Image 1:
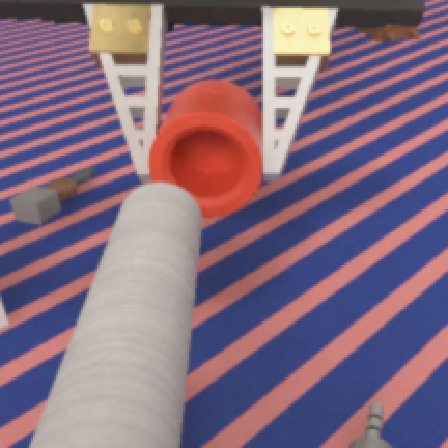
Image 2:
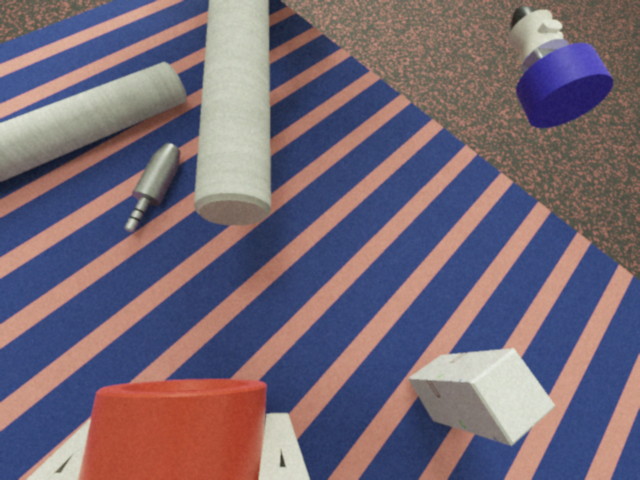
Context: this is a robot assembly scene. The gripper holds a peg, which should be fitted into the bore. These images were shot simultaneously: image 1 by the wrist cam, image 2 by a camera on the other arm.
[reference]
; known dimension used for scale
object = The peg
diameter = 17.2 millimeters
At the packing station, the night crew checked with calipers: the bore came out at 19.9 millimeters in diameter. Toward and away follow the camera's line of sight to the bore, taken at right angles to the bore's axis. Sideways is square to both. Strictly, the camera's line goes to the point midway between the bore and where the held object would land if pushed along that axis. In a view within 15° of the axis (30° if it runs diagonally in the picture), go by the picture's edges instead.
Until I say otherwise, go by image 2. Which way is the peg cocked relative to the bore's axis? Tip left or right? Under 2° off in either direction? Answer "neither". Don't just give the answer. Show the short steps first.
Tip at x=233, y=214
50 mm back along its center line: x=238, y=51
If it were straight, that would be at x=249, y=54
The difference has a component of 11.1 px left
At about 3.71 px/mm, that's 11.1 / 3.71 = 3.0 mm
Its tail end leans asin(3.0 / 50) = 3° that way, so its tip points right
So: right

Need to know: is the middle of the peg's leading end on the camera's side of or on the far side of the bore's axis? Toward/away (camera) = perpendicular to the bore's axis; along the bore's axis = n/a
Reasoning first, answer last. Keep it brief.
Image 2: tip at x=233, y=214, bore at x=189, y=385
Image 1: tip at x=161, y=217, bore at x=206, y=167
Let g be the gap along the axis, d the offset away from image 2's camera, and s the offset to the right in image 2
s ≈ 5.2 mm
In image 2 it looks 35.7 mm out along the axis: 1.0 g + 0.08 d = 35.7
In image 1 it looks 12.9 mm out along the axis: 0.38 g + 0.79 d + 0.48 s = 12.9
Solving: g = 36.0 mm, d = -4.2 mm
So: camera's side

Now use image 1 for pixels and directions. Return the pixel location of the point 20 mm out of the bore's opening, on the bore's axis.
x=198, y=197

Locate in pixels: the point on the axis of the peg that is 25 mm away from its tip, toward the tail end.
x=148, y=274

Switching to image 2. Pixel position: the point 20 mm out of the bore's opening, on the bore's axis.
x=201, y=285

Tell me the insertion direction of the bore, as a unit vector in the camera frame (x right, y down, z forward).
[0.01, 0.94, -0.35]

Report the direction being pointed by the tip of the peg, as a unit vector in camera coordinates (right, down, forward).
[0.06, 0.94, -0.32]

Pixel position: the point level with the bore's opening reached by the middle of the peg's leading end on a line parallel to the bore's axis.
x=216, y=385

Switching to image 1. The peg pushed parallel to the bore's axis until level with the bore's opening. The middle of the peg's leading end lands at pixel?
x=182, y=158

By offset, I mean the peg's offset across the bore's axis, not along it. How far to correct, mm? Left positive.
-6.6 mm

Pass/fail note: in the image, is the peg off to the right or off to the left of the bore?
Off to the left
